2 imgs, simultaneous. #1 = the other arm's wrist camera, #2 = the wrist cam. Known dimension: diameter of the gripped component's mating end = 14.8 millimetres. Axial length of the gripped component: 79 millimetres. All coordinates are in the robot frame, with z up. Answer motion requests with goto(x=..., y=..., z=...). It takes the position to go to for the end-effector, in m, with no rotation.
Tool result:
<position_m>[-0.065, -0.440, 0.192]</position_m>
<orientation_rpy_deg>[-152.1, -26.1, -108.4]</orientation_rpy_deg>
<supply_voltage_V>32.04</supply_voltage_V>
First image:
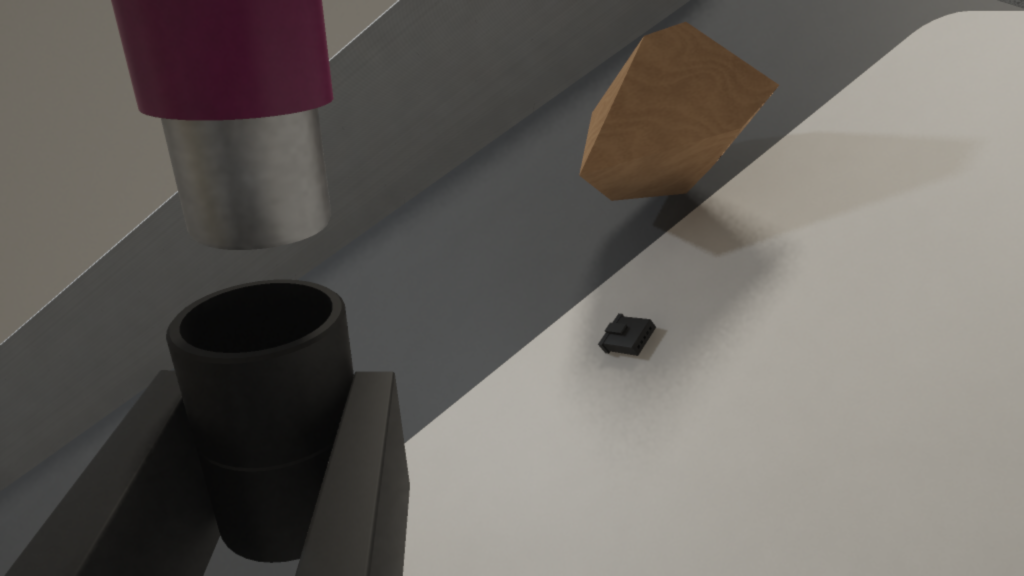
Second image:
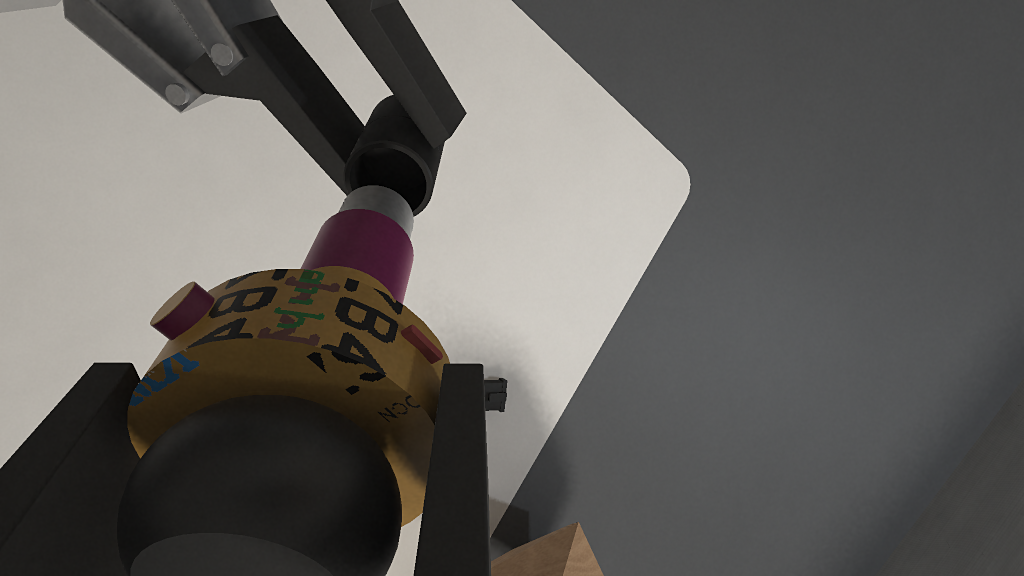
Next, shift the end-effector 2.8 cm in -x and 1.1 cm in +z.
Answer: goto(x=-0.093, y=-0.440, z=0.203)

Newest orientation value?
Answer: [-152.1, -26.1, -108.4]
